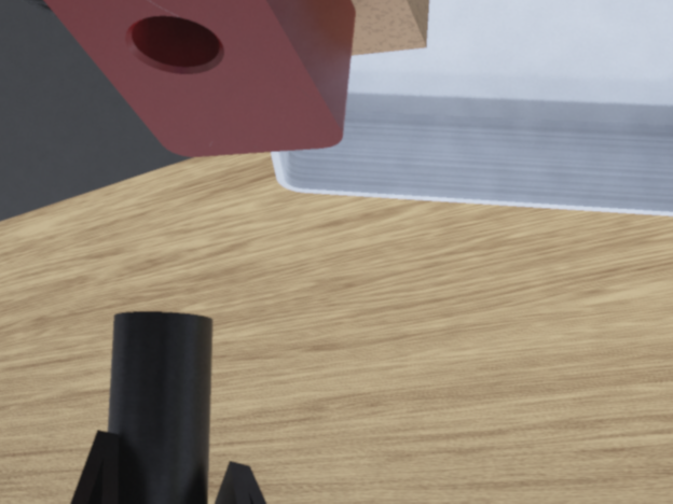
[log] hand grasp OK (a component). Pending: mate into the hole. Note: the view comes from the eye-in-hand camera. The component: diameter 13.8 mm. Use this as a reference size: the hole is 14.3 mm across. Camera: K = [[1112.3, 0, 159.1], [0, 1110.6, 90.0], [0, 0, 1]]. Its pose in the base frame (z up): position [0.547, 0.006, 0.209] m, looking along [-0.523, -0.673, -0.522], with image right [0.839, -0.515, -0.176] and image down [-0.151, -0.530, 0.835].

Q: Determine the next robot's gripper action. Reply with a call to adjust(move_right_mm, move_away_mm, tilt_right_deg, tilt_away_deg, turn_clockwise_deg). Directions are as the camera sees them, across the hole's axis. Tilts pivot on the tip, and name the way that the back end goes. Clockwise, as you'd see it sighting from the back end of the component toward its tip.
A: adjust(-6.1, -1.4, -8, -13, 0)

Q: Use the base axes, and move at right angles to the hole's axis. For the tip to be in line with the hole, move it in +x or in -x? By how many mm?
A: 4.1 mm -x

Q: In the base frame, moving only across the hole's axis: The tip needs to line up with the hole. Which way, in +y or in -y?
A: +y

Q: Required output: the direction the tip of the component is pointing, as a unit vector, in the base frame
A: [0.01, 0.27, -0.96]

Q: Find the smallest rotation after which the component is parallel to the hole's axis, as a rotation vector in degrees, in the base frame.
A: [-16, 1, 0]

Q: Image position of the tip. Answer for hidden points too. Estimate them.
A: [163, 317]

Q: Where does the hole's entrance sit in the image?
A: [174, 46]

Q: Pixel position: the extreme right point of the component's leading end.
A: [213, 320]

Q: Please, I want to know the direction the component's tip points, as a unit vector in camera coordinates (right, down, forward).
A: [0.04, -0.95, 0.32]

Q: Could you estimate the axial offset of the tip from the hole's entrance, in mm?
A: 44.1

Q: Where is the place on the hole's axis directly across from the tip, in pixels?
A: [120, 305]

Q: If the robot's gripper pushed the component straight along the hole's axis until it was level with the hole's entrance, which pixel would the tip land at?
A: [211, 58]
